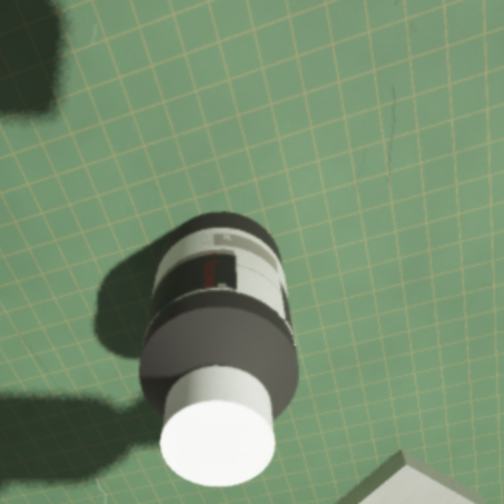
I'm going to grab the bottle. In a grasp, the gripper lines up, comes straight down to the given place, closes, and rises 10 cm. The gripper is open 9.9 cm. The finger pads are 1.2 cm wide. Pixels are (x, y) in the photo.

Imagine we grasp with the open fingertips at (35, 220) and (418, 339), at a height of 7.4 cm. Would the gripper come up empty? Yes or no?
Yes
